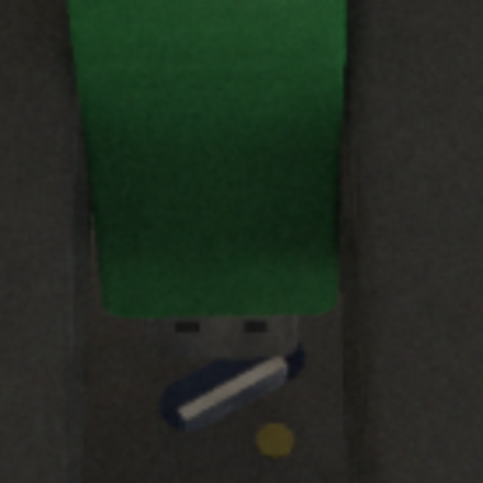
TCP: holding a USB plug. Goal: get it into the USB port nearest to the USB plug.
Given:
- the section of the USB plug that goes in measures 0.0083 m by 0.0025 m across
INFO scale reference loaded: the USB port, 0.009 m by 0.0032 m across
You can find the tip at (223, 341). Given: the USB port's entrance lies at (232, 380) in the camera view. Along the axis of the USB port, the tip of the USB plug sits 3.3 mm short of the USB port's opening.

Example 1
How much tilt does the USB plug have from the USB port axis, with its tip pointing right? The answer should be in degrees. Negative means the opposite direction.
1.5
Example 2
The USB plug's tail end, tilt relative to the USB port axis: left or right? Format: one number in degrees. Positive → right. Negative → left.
-1.5
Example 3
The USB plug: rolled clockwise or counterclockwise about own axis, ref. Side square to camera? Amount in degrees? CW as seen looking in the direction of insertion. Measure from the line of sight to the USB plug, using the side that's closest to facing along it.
clockwise, 1.8°
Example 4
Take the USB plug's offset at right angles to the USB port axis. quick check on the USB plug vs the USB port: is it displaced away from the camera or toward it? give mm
away from the camera, 0.7 mm
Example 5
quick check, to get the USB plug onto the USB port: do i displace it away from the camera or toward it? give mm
toward the camera, 0.7 mm
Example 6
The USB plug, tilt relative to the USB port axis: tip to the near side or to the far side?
near side
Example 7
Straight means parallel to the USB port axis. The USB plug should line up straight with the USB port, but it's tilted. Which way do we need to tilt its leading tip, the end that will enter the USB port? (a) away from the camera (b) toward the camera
a
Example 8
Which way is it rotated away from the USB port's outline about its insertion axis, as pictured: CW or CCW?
CW
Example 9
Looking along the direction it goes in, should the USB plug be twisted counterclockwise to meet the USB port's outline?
Yes.
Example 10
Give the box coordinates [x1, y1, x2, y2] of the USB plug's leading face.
[148, 322, 298, 361]
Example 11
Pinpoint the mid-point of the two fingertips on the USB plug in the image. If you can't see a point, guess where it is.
(213, 26)
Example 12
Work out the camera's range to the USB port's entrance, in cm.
13.5 cm
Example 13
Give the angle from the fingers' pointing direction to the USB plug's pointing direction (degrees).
96.0°
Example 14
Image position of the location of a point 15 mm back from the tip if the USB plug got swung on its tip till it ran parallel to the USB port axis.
(223, 200)
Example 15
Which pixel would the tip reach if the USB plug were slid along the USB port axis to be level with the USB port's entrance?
(223, 369)
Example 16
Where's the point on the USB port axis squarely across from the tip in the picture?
(233, 353)
